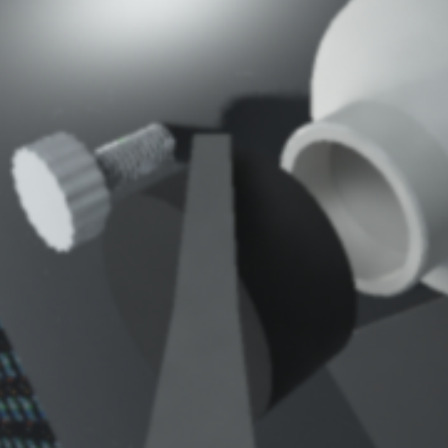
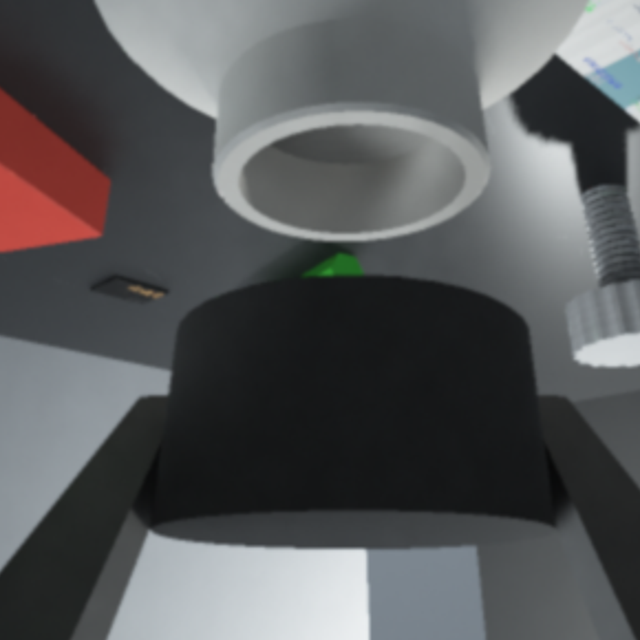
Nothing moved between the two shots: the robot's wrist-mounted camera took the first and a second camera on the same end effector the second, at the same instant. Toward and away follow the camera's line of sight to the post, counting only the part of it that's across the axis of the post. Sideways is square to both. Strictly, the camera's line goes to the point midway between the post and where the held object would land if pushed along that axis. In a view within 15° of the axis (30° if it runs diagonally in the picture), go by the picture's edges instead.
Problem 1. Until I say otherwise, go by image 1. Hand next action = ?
Tilt the held part's tail end 3 deg further from the camera, pivoting on its leading end. Shift the held part 1.4 mm toward the bottom of the picture. Then slide it straight on.
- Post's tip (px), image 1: (346, 211)
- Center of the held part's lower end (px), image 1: (265, 254)
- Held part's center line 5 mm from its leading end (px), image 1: (246, 267)
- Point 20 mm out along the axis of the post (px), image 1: (274, 258)
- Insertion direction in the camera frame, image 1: [0.74, -0.33, 0.59]
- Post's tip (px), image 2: (352, 186)
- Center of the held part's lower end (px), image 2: (353, 342)
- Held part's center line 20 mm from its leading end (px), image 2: (353, 525)
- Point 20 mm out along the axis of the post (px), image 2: (357, 332)
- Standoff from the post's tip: 20.8 mm
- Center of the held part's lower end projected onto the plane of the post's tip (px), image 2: (348, 191)
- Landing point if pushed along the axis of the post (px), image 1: (341, 206)
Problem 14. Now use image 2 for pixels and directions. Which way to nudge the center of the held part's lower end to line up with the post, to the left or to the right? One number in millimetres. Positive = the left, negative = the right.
-0.6
